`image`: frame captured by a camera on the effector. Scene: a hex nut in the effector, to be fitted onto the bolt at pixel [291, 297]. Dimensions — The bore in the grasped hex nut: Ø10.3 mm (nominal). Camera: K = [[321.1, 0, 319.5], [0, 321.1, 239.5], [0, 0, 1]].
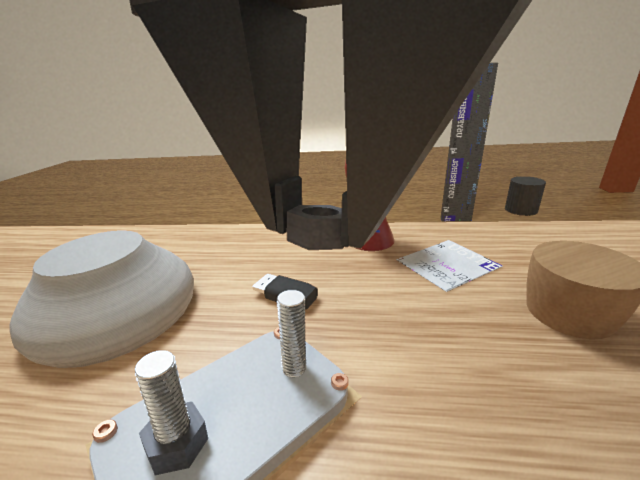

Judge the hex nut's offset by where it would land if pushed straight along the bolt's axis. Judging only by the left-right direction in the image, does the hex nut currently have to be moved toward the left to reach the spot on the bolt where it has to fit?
Yes

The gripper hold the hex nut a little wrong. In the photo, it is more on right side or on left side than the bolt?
Right side

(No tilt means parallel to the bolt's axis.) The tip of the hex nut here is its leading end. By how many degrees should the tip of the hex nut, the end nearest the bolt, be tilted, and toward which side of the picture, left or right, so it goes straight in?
3° to the right

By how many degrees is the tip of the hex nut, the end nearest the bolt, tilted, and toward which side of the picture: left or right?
3° to the left

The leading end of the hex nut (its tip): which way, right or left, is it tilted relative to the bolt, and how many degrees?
Left, 3°

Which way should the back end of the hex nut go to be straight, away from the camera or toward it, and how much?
Toward the camera, 5 degrees.

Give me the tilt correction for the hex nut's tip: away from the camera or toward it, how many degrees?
Away from the camera, 5°

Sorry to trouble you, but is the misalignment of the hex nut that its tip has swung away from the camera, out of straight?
No

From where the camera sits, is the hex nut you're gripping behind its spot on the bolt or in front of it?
In front
